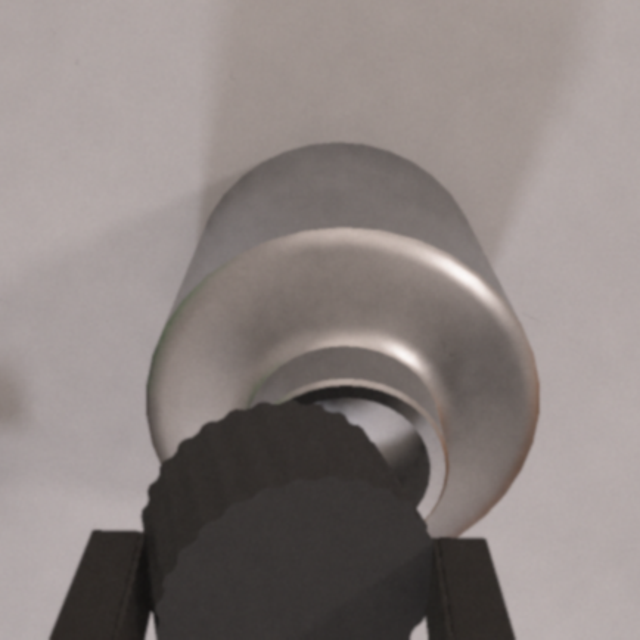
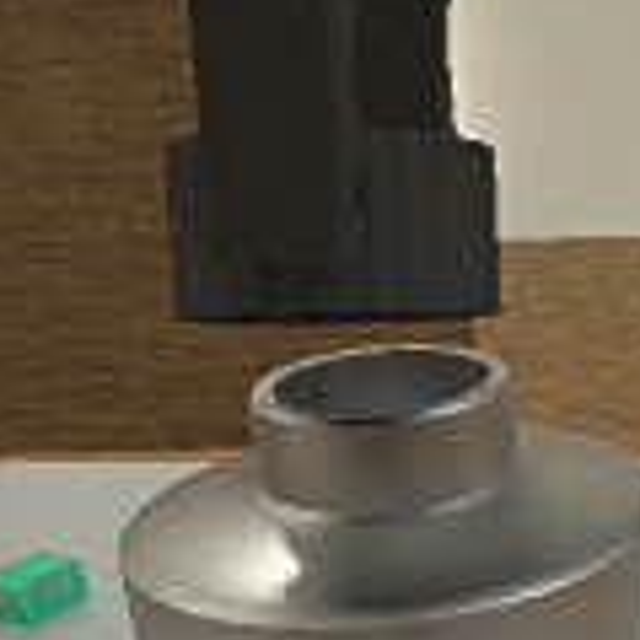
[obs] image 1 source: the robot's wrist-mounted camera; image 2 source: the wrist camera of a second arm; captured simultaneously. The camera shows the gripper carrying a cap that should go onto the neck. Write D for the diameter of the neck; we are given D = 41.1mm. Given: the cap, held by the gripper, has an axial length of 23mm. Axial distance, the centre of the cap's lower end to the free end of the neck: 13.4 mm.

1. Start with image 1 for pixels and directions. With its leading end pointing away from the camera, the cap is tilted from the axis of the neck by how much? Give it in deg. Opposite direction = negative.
1

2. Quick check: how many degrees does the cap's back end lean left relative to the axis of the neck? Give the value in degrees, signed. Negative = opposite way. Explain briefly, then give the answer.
Leading end at (268, 511)
20 mm back along its center line: (297, 586)
If it were straight, that would be at (261, 591)
The difference has a component of 35.5 px right
At about 6.27 px/mm, that's 35.5 / 6.27 = 5.7 mm
Its back end leans asin(5.7 / 20) = 17° that way, so its leading end points left
Final answer: -17

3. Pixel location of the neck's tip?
(344, 472)

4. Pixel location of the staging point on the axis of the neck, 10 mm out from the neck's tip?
(346, 504)

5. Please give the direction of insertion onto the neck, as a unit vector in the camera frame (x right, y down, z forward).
[0.01, -0.39, 0.92]

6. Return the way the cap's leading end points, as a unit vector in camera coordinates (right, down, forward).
[-0.28, -0.37, 0.89]

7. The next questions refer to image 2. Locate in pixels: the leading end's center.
(342, 318)

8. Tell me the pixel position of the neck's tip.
(382, 379)

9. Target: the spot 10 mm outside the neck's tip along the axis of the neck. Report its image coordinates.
(374, 316)

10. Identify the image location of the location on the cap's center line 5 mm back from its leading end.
(340, 283)

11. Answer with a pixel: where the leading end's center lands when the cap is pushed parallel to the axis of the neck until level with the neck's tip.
(354, 407)

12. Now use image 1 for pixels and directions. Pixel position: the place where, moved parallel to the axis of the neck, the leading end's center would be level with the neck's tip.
(272, 468)

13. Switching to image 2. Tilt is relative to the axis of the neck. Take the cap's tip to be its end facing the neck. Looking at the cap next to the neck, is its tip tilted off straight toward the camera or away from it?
Its tip is tilted off toward the camera.

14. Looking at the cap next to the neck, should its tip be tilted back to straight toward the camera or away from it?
Its tip should be tilted back away from the camera.
